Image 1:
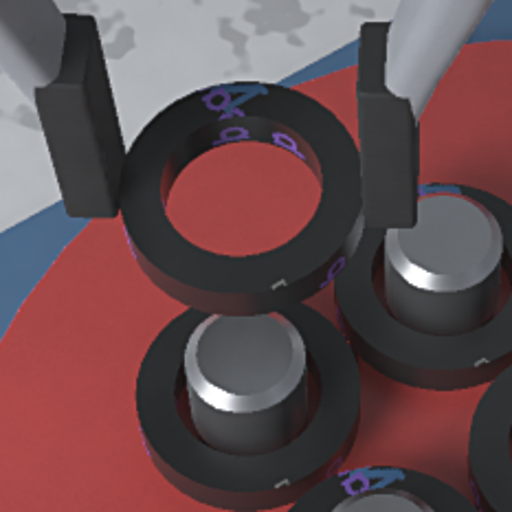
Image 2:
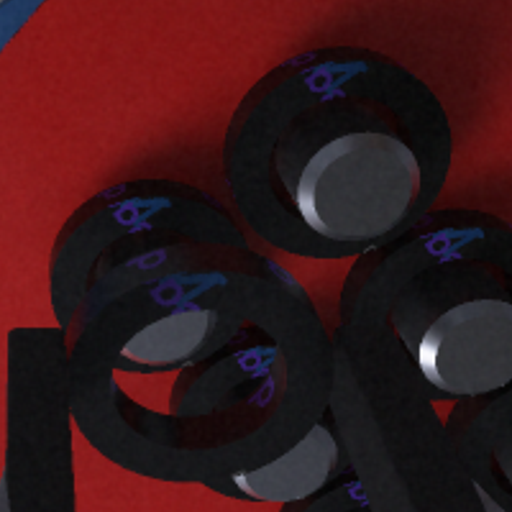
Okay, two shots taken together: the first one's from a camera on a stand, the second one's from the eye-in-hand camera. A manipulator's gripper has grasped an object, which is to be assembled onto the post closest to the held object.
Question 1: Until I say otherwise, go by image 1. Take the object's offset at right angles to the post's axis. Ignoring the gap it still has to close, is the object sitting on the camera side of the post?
No
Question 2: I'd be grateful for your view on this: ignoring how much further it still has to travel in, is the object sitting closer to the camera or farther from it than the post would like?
farther
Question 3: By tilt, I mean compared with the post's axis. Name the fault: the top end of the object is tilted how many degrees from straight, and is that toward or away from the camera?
3 degrees toward the camera
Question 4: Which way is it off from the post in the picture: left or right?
Right
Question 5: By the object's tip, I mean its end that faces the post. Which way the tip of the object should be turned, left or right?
It should be turned to the left.
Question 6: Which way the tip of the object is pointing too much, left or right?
It points too much to the right.
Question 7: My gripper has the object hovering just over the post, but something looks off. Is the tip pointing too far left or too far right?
Too far right.
